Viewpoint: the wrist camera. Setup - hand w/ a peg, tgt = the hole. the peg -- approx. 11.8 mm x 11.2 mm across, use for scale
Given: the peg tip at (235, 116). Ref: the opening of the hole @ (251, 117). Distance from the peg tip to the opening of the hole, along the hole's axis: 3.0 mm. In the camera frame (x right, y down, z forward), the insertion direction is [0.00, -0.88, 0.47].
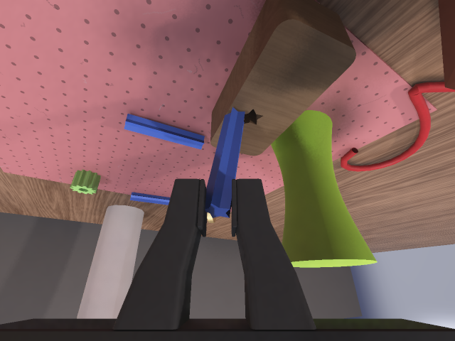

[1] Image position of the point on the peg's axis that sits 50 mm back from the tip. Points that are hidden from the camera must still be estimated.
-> (221, 189)

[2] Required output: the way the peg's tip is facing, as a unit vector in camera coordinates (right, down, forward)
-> [0.14, -0.76, 0.63]

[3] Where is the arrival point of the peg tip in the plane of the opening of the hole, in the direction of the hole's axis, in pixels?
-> (235, 112)

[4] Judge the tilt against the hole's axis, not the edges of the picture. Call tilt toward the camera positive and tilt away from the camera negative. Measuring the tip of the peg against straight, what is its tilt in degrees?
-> -12°

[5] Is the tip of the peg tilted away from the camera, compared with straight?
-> Yes

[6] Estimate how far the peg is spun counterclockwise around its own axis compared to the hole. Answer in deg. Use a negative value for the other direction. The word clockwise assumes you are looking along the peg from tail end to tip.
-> 22

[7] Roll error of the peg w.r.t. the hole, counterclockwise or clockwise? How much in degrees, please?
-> Counterclockwise, 22°

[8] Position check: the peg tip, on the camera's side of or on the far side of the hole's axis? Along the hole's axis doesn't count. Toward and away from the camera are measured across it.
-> Camera's side

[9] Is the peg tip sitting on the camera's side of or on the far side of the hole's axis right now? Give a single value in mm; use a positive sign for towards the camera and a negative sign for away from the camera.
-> 5.5
